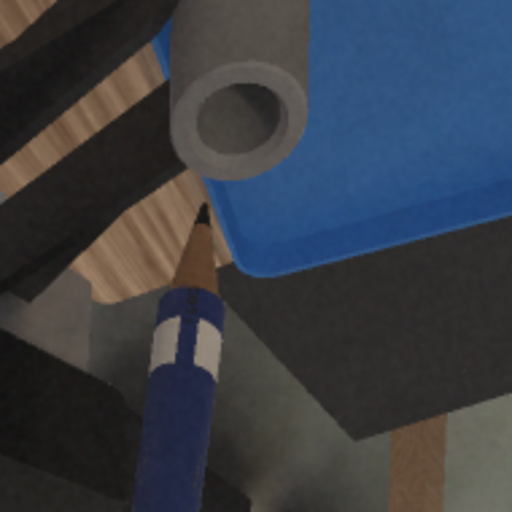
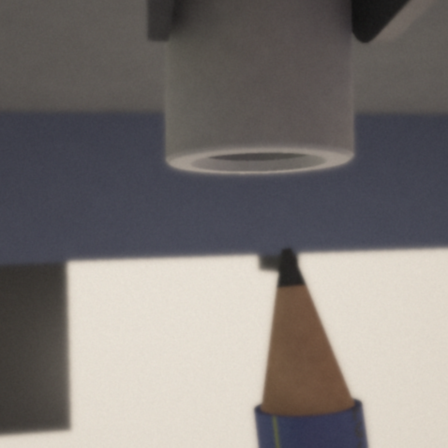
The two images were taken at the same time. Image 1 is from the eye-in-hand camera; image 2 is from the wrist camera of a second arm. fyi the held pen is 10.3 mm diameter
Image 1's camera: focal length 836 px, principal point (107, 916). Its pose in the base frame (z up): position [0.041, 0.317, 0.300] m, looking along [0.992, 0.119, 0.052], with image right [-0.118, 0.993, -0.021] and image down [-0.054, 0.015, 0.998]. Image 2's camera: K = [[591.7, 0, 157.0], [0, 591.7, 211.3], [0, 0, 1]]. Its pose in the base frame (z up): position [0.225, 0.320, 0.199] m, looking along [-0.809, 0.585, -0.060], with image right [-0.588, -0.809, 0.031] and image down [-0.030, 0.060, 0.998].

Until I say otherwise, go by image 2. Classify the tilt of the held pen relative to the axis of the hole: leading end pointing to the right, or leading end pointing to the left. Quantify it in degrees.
6.4° left
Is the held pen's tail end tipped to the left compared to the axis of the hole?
no
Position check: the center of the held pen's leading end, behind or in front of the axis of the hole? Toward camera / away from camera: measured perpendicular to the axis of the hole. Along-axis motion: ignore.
in front
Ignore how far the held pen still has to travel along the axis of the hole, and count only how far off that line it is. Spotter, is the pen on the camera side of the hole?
Yes
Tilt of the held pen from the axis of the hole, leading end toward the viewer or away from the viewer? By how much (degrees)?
3.4° away
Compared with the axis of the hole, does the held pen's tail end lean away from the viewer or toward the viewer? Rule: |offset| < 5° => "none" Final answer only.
none
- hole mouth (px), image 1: (238, 128)
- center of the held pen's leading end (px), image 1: (204, 205)
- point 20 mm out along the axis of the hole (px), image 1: (236, 271)
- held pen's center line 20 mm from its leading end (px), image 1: (187, 343)
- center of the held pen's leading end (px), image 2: (286, 248)
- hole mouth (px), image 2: (257, 163)
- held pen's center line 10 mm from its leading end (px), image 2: (299, 350)
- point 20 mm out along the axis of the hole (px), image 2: (259, 349)
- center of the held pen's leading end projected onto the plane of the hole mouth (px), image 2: (285, 156)
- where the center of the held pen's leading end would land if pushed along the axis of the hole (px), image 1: (205, 139)
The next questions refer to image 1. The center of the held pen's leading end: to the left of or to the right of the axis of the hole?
left
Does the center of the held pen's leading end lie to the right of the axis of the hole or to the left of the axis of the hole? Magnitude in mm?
5 mm left
